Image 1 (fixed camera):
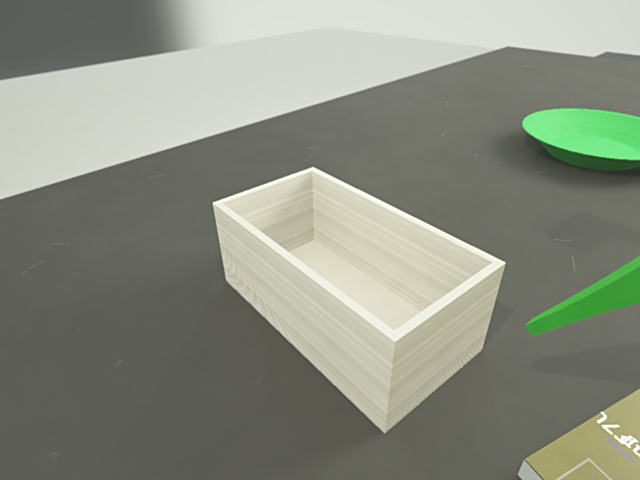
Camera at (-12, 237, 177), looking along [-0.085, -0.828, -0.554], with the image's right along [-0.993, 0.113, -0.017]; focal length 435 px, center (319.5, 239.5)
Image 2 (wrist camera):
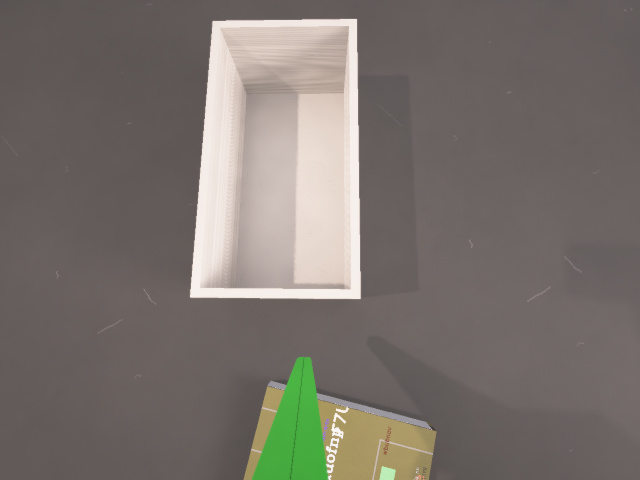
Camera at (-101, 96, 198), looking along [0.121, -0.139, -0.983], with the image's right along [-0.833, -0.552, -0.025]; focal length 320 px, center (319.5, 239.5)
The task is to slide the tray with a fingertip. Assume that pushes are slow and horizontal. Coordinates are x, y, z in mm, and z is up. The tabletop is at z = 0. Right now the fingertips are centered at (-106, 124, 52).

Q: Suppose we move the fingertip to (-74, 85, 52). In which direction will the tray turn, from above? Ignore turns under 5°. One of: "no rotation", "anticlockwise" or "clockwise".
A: no rotation
